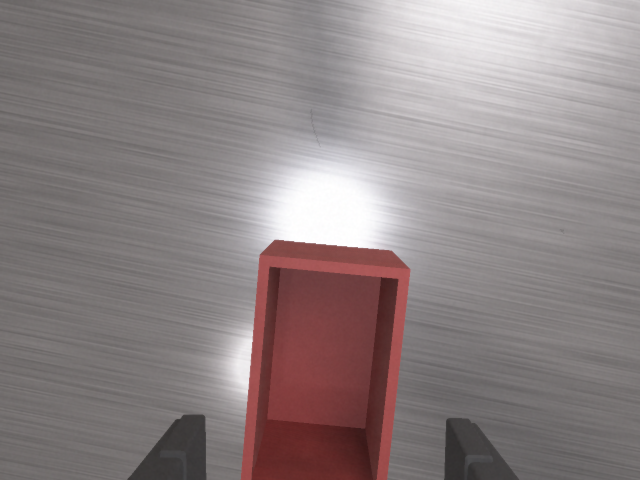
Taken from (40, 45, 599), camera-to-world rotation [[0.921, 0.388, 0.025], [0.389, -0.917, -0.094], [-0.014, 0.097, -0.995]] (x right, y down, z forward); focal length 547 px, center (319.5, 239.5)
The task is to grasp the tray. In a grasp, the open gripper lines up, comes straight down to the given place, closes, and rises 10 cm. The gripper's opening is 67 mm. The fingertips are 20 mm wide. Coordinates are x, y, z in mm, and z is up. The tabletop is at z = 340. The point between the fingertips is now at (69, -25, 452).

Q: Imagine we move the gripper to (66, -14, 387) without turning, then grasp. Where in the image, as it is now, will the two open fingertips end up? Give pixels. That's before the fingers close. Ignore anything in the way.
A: (246, 347) and (414, 350)

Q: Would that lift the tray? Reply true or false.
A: true

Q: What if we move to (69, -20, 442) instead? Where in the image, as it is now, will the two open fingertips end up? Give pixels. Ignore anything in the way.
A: (220, 422) and (444, 425)

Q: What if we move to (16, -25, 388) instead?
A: (117, 324) and (286, 326)

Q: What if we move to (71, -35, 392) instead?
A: (237, 403) and (408, 405)

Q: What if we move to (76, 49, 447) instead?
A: (332, 220) and (574, 222)

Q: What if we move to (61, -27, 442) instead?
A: (188, 434) and (410, 437)

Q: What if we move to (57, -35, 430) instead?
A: (174, 433) and (381, 436)

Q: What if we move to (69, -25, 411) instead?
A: (232, 397) and (419, 399)
